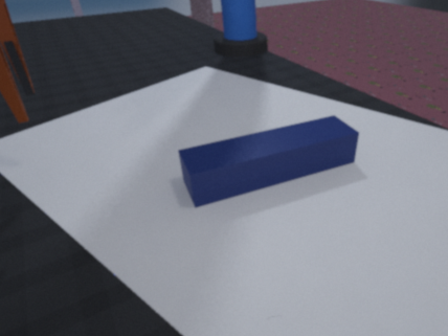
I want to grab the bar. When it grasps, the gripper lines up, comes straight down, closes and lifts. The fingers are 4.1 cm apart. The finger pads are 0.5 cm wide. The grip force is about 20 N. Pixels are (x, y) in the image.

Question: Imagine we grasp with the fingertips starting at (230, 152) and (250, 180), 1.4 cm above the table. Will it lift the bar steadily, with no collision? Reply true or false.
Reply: true
